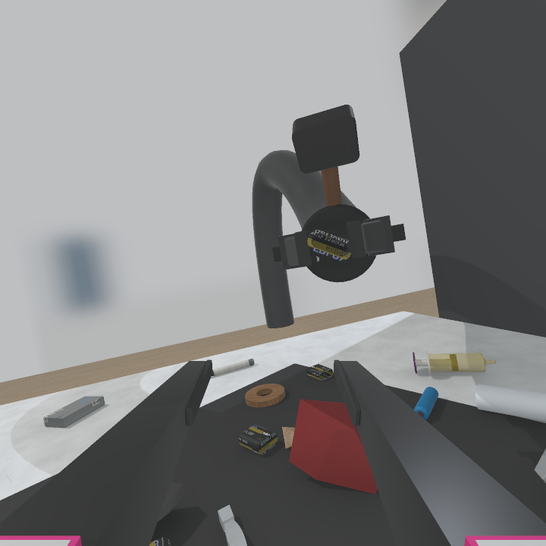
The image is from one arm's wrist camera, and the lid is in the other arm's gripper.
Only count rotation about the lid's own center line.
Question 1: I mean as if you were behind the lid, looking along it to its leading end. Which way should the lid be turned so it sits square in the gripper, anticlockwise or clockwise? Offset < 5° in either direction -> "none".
Clockwise

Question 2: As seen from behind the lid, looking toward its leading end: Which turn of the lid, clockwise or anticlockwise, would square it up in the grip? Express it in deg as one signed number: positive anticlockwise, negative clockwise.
-31

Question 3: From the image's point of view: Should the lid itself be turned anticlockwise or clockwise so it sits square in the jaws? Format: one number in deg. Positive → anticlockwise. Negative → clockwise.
31

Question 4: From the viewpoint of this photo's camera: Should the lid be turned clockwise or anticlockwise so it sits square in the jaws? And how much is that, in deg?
Anticlockwise, 31°
